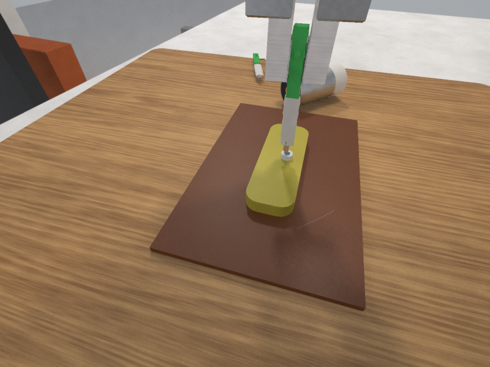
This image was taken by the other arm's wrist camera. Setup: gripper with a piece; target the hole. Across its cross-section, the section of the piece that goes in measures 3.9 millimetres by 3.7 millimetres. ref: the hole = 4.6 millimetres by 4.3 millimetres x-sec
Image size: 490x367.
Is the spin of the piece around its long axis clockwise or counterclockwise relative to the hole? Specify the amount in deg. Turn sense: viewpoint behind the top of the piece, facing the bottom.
Unclear from this view: somewhere between 51.0° clockwise and 18.0° counterclockwise. A closer look or another angle would help.
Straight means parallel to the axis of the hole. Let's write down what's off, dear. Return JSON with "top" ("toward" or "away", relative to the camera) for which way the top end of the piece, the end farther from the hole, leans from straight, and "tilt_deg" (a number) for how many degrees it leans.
{"top": "toward", "tilt_deg": 2.4}
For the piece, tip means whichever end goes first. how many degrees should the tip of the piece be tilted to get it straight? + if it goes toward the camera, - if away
+2.4°
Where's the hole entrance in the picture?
[287, 153]
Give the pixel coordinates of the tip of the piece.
[285, 150]
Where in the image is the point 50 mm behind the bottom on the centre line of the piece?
[294, 81]
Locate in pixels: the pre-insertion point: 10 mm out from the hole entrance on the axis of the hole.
[289, 141]
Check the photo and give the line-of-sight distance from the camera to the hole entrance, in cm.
18.5 cm
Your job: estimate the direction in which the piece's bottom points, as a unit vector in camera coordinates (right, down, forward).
[0.02, 0.68, 0.73]
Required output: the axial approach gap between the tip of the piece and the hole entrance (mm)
2.6 mm
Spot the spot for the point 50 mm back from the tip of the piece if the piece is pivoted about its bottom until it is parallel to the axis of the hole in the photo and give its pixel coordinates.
[296, 80]
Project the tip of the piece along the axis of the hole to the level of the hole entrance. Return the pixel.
[285, 153]
